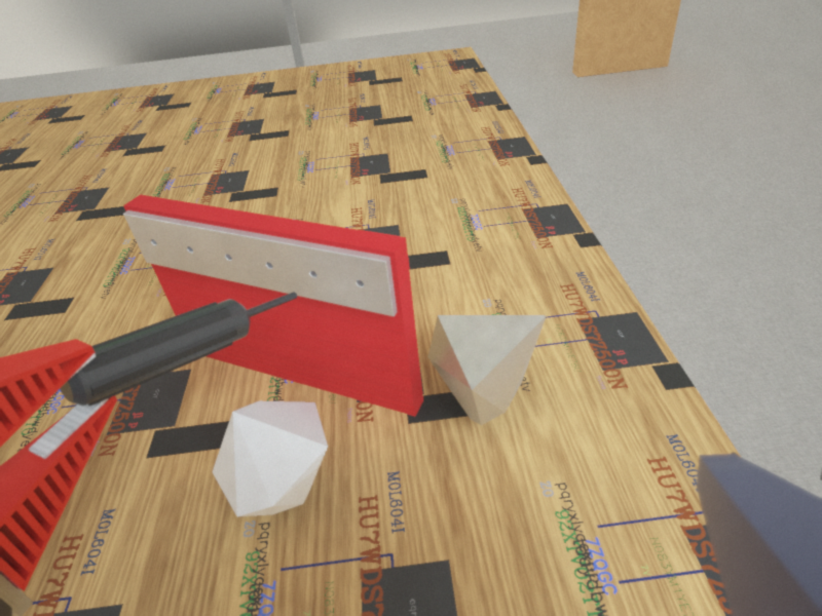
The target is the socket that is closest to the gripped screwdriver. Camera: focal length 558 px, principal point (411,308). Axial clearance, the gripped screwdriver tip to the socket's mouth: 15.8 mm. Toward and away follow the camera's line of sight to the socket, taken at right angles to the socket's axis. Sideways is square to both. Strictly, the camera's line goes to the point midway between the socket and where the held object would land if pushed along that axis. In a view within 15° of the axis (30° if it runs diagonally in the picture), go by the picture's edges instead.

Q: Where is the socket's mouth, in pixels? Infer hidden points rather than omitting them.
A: (313,274)
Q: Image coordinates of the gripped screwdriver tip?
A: (295,295)
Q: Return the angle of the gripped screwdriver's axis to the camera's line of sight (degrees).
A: 53°
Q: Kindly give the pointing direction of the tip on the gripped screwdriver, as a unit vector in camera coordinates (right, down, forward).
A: [0.61, -0.32, 0.73]
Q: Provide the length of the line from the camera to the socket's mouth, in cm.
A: 28.7 cm
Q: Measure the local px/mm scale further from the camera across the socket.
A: 1.3
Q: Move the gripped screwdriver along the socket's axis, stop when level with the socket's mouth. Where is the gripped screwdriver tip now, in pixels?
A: (312,276)
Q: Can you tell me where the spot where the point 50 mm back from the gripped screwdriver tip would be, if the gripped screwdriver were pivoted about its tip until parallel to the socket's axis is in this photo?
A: (232,364)
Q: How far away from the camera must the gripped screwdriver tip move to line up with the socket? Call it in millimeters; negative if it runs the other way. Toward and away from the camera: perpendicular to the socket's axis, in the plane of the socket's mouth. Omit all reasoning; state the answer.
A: -1.9
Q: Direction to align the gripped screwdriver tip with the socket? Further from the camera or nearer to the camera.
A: Nearer
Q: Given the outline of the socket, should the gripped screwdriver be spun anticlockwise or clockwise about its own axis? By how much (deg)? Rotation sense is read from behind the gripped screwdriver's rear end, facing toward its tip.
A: Hard to tell from this view: somewhere between 16° clockwise and 35° anticlockwise. A closer look or another angle would help.
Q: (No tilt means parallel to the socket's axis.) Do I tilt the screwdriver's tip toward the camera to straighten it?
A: Yes.
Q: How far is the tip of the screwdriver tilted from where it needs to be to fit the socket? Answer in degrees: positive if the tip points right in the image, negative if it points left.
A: +21°
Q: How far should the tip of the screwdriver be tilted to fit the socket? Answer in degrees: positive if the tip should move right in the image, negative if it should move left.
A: -21°
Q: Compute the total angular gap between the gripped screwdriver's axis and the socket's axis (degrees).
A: 21°
